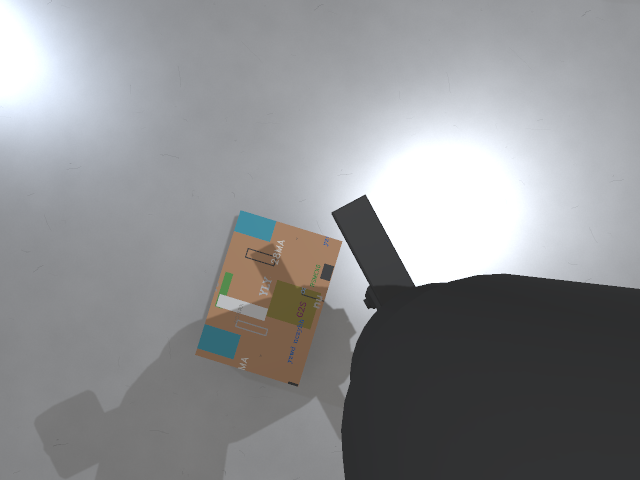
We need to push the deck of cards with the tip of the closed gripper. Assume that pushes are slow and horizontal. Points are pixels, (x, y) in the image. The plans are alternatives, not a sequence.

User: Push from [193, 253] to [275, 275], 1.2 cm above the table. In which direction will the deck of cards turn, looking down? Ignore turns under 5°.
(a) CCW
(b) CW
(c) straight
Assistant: b

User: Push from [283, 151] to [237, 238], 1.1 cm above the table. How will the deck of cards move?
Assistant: It slides, and turns counterclockwise by about 20° (seen from above).

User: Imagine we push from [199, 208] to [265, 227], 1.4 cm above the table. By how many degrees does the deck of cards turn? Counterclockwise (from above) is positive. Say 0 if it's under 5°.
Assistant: -23

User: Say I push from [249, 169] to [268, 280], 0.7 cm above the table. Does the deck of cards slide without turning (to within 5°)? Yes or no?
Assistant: Yes

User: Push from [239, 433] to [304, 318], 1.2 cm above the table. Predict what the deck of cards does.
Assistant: It slides, and turns counterclockwise by about 25° (seen from above).

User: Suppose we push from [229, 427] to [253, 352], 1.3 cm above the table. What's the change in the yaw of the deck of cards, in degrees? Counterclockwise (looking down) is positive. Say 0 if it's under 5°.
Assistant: 0

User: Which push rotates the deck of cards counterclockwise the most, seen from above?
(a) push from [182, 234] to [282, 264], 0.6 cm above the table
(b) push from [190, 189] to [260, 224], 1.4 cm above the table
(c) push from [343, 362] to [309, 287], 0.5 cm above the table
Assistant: (c)
